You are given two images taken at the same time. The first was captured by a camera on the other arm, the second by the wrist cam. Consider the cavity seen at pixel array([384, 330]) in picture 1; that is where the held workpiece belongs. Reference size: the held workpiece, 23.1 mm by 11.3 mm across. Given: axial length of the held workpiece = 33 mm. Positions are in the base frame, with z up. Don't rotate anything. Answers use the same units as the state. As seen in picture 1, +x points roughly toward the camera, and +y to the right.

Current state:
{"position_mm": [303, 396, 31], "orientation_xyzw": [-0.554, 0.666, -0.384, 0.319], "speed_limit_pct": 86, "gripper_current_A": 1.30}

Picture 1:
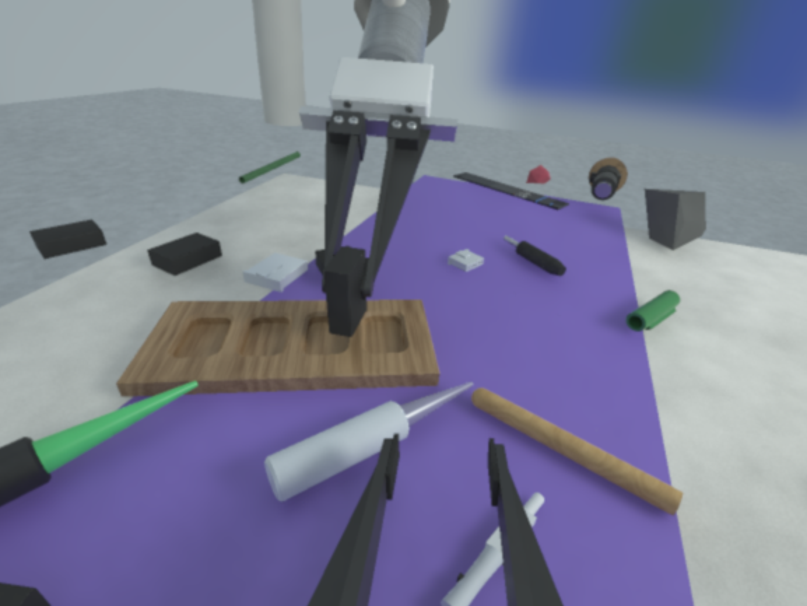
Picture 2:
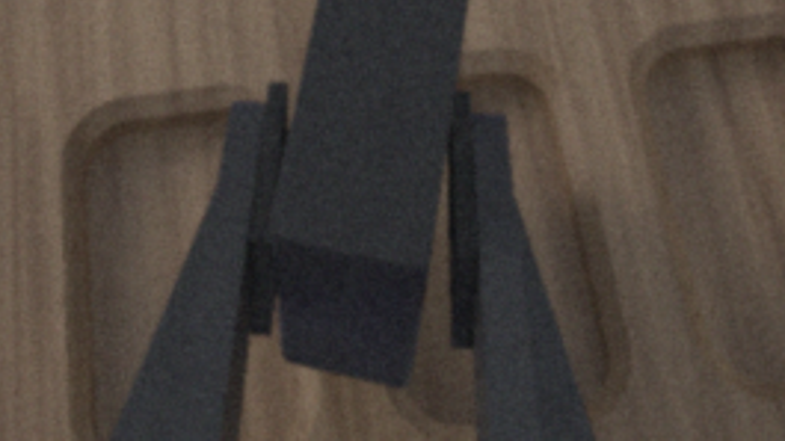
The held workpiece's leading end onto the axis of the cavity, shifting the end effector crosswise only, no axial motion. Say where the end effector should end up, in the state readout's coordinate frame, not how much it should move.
[304, 413, 31]
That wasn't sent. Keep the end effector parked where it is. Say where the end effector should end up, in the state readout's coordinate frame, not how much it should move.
[303, 396, 31]
